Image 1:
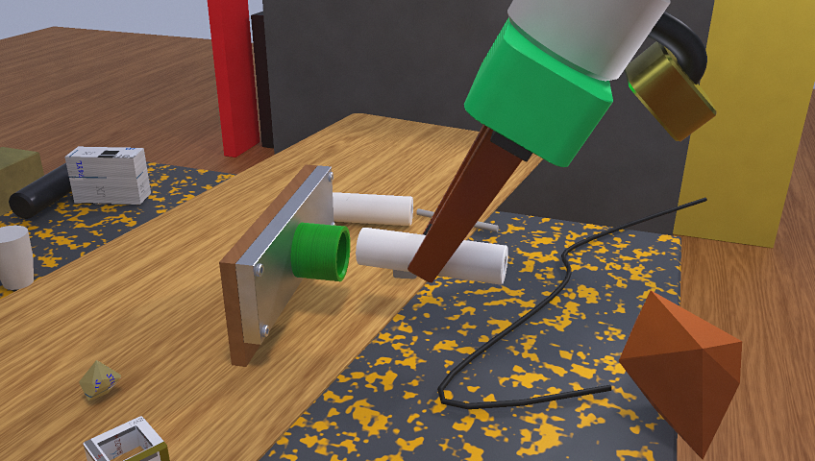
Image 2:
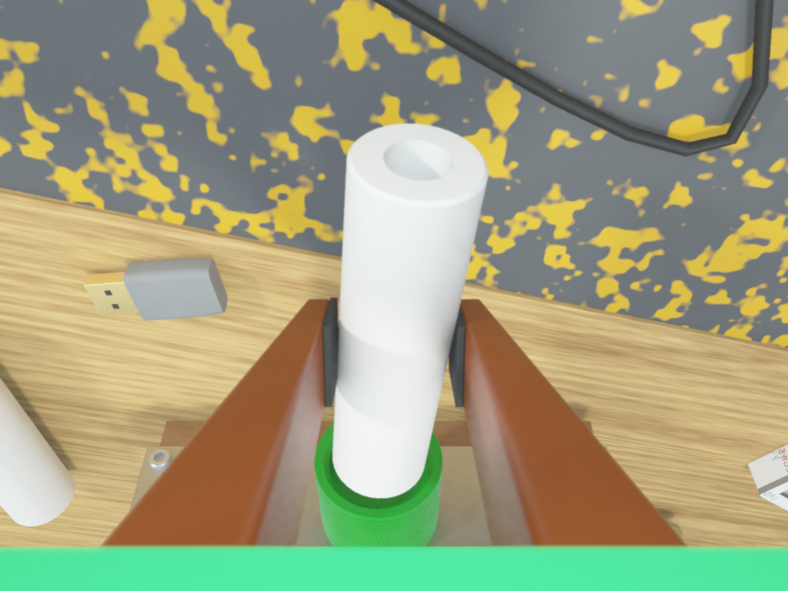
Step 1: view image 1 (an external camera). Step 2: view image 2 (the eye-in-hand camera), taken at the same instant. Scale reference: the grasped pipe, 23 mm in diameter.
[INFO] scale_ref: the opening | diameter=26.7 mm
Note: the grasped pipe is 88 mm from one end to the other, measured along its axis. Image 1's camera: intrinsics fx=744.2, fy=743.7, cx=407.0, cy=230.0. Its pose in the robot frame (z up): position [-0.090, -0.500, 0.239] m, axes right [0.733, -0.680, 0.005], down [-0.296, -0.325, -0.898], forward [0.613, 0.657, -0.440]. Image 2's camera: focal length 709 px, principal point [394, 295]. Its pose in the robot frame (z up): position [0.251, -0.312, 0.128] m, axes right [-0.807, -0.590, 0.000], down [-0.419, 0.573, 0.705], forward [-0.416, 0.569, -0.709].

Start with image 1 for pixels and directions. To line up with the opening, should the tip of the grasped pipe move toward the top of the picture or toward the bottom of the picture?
Down
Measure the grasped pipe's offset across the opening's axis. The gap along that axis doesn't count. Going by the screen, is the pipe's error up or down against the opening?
The error is up on the screen.
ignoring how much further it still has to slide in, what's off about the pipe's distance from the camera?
it's too close
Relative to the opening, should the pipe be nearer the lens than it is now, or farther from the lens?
Farther
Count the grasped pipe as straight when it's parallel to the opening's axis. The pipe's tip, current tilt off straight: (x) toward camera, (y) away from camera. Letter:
y
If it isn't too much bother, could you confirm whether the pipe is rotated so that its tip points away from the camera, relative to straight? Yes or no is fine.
Yes
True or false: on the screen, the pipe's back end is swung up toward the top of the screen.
False
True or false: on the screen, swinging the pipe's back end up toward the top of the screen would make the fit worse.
False
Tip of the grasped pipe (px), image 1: [362, 246]
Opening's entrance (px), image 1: [343, 254]
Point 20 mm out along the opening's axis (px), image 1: [374, 257]
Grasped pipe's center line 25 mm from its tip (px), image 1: [401, 251]
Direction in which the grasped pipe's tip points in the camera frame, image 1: [-0.96, -0.12, 0.25]
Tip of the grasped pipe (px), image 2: [379, 455]
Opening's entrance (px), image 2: [378, 458]
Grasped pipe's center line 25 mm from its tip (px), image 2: [387, 394]
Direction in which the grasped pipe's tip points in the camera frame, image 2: [-0.09, 0.70, 0.70]
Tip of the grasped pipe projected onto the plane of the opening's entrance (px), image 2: [379, 481]
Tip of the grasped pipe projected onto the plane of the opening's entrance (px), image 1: [342, 244]
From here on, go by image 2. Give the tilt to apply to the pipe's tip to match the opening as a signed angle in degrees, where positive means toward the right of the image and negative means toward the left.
+5°
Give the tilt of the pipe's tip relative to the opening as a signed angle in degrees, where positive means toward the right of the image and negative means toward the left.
-5°
